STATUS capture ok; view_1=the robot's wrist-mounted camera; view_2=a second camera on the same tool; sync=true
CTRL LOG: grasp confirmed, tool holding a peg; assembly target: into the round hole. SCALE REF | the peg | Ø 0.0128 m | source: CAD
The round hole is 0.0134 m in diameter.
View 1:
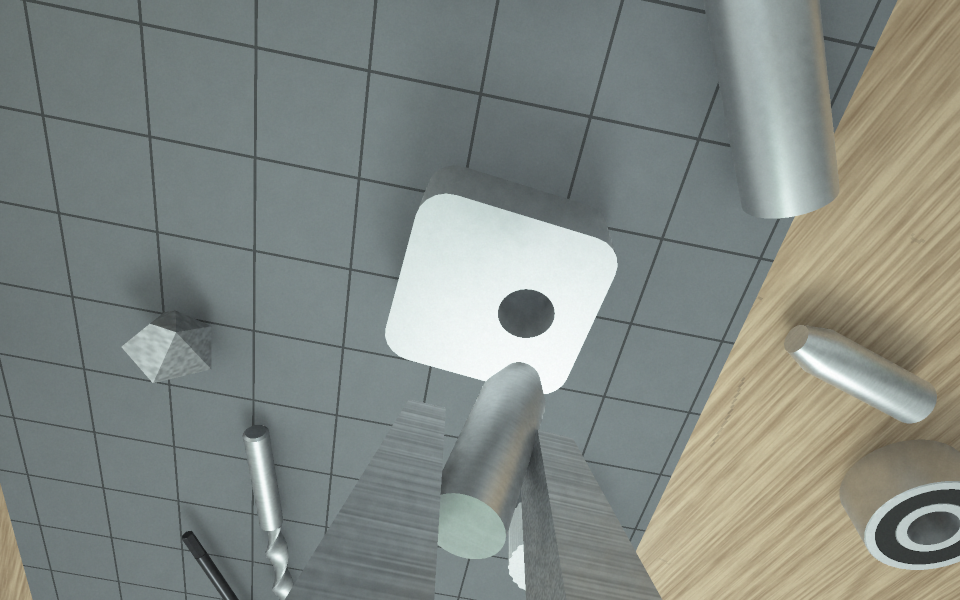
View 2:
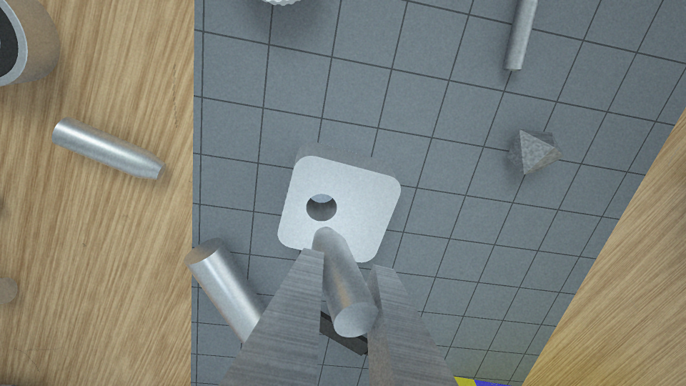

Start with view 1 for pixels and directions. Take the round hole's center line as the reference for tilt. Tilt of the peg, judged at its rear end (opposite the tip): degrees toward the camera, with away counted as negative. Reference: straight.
4°
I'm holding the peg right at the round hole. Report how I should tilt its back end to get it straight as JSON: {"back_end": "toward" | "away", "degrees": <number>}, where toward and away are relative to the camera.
{"back_end": "away", "degrees": 4}
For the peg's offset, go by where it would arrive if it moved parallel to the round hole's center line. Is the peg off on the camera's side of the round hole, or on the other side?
the other side
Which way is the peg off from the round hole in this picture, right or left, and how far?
Left, 1.2 mm
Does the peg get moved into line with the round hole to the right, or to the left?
right
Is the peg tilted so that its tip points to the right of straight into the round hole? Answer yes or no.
yes
